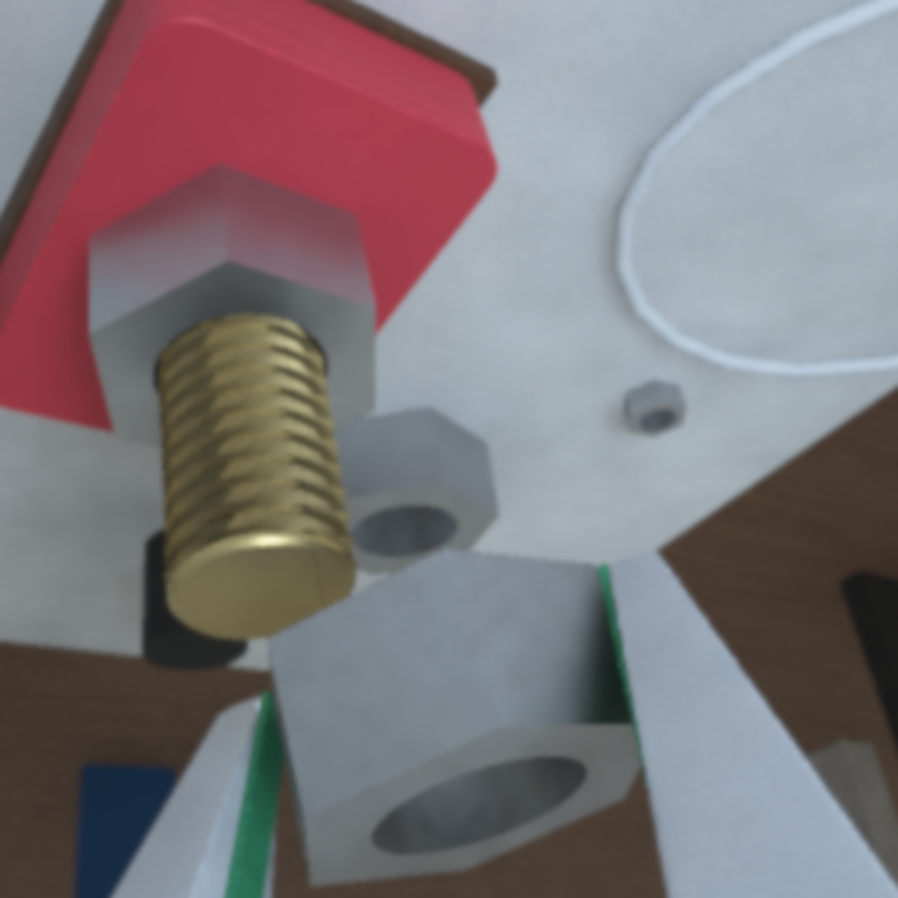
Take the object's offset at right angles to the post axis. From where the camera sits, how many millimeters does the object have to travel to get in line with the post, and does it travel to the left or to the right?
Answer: 19.1 mm, to the left
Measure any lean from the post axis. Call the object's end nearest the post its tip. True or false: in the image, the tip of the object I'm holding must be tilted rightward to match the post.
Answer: True
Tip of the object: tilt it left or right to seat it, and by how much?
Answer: Right by 5°
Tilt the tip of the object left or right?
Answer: Right
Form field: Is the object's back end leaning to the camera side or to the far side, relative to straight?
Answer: The back end leans 2° to the far side.
